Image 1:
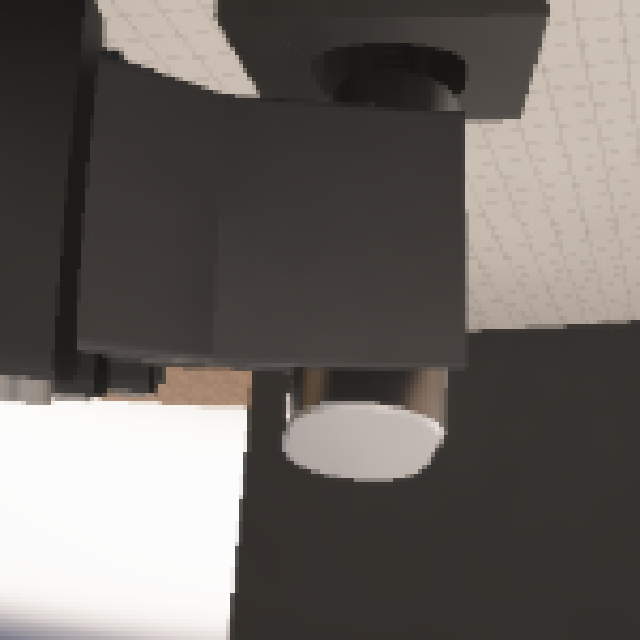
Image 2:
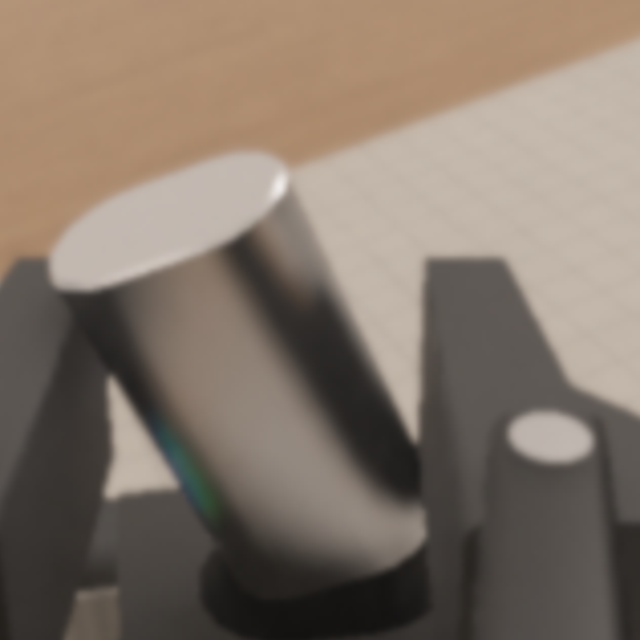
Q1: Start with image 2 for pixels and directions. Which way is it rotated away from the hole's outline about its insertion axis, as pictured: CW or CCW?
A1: CW
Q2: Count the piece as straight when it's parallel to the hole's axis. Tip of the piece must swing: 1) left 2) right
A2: 1
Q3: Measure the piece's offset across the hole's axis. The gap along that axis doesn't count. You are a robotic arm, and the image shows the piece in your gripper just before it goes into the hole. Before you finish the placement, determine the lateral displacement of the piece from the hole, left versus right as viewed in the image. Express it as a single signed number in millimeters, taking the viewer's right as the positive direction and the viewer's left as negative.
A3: +1.1 mm
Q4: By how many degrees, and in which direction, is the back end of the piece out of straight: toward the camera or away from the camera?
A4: 6.6°, toward the camera
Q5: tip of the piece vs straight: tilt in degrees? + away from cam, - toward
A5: +6.6°
